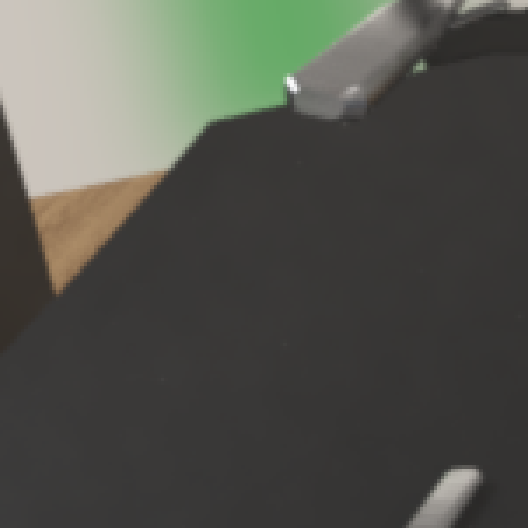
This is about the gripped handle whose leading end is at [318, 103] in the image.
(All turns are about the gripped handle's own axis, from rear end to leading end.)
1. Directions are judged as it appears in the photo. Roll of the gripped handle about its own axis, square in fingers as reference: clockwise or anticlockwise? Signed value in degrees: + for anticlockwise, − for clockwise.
-28
